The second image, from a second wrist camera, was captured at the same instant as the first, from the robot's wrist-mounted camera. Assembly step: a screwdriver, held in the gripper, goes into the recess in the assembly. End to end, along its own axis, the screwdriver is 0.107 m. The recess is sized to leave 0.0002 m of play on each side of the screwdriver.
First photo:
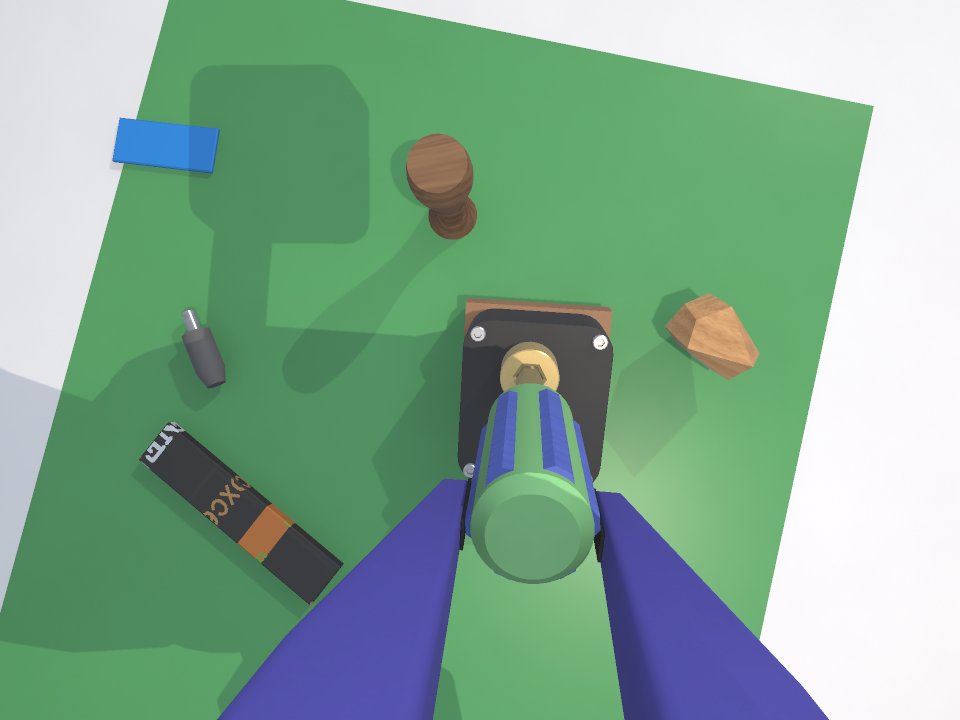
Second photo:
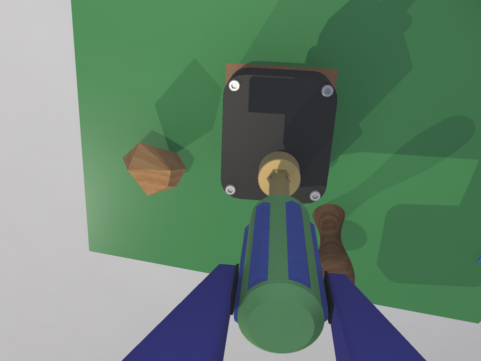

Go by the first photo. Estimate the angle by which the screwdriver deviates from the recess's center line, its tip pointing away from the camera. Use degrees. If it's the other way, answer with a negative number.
0
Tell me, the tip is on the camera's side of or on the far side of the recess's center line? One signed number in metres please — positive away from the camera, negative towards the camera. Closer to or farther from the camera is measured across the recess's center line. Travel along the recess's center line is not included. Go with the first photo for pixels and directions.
0.000
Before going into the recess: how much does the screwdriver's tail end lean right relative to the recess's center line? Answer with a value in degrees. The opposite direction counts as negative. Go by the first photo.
0
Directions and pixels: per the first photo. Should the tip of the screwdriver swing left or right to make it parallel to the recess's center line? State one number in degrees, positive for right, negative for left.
0
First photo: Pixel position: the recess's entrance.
[529, 378]
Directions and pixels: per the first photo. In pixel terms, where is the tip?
[529, 379]
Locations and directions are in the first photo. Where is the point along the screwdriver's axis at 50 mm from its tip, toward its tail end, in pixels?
[530, 430]
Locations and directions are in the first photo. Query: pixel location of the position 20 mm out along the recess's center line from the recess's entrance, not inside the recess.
[530, 395]
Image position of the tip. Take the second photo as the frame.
[279, 180]
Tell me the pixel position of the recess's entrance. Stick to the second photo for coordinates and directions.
[279, 179]
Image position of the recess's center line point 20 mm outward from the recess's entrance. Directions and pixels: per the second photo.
[279, 195]
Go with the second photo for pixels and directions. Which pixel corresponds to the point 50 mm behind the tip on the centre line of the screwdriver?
[279, 228]
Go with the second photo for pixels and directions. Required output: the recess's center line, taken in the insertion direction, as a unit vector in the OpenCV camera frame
[0.08, -0.37, 0.92]
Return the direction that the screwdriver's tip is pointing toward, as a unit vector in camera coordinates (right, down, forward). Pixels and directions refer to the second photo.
[0.08, -0.37, 0.92]
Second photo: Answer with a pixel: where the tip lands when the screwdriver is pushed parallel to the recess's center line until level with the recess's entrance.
[279, 179]
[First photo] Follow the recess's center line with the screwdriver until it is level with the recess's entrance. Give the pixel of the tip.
[529, 378]
